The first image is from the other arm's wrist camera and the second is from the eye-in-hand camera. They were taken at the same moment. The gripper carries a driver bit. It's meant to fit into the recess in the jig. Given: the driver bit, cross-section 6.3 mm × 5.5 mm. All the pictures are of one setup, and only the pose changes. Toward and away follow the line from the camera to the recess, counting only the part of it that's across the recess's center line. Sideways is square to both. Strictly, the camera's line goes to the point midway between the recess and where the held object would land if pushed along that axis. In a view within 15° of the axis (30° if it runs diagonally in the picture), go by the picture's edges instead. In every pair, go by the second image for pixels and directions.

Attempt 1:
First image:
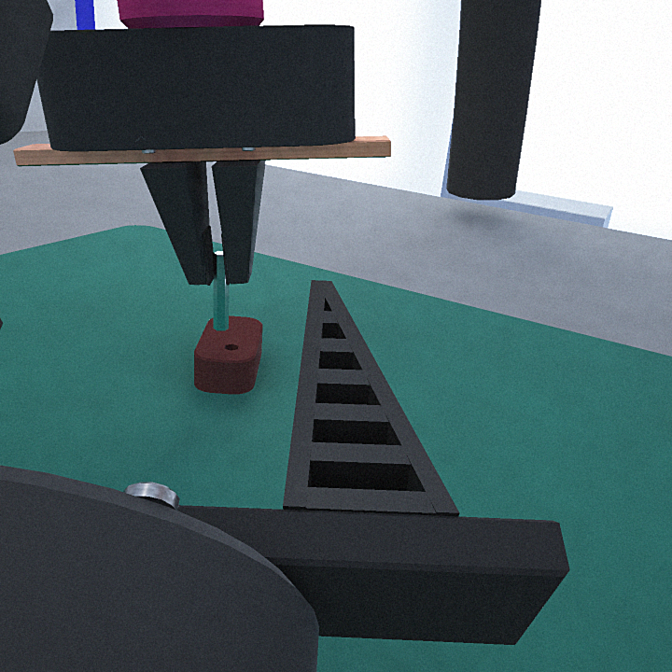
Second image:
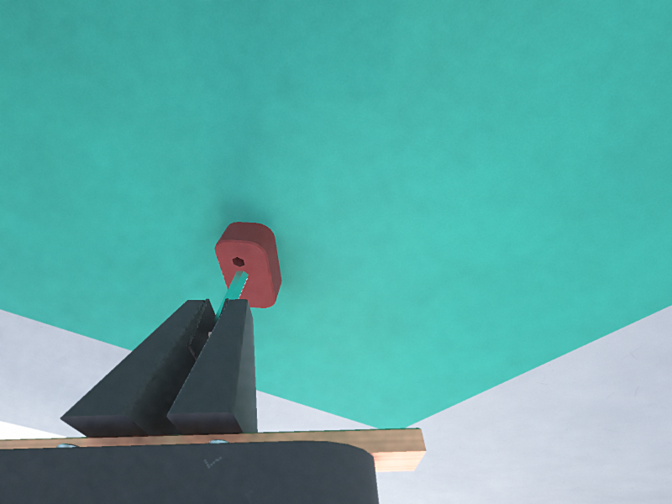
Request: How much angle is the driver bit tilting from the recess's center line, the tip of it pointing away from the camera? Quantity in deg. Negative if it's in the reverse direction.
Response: 0
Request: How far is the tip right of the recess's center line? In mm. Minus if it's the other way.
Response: 4.1
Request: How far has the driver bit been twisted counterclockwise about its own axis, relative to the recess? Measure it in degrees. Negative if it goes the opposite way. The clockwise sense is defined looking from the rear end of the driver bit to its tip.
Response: -22
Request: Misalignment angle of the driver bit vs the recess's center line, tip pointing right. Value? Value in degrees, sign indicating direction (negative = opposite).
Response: -1
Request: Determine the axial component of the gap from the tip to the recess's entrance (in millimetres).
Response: 7.9 mm

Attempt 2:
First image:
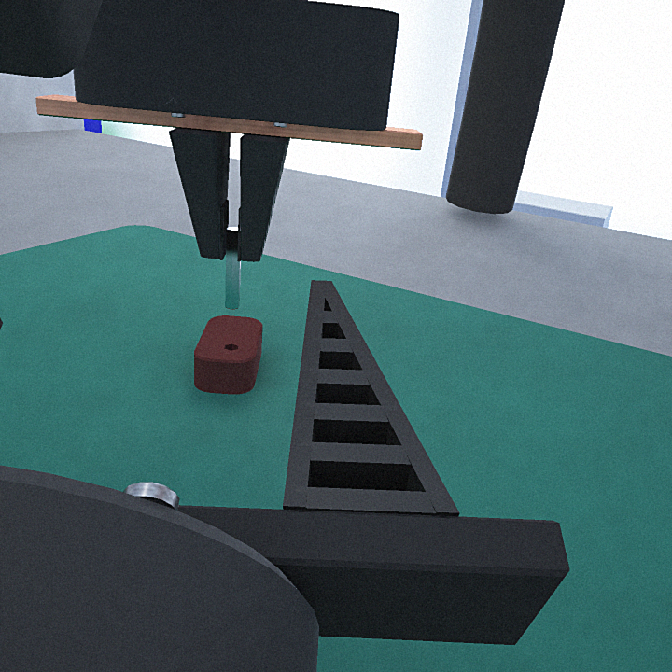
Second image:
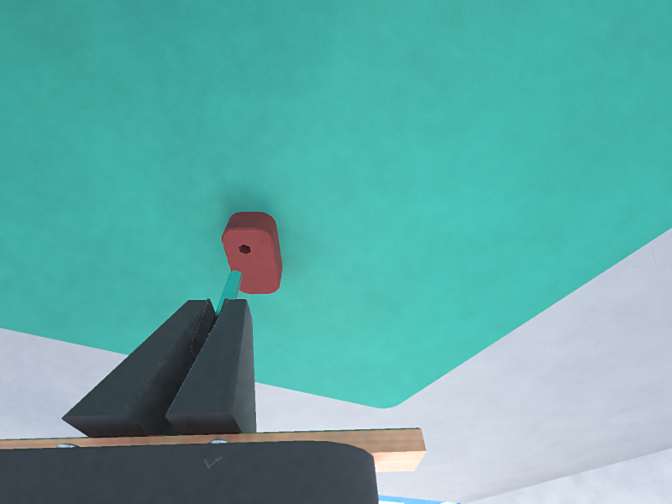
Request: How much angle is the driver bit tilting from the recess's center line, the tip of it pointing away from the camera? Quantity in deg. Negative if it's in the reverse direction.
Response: 0
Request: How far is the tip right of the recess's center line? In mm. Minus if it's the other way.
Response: 0.0
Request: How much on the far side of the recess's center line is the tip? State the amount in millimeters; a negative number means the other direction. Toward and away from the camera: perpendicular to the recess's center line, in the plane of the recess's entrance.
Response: 0.0
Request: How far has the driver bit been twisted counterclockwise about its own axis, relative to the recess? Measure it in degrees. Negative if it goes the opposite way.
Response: 0
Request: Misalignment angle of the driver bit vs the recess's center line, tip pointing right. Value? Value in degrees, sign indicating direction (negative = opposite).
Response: 0
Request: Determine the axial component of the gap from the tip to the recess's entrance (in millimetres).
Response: 18.4 mm
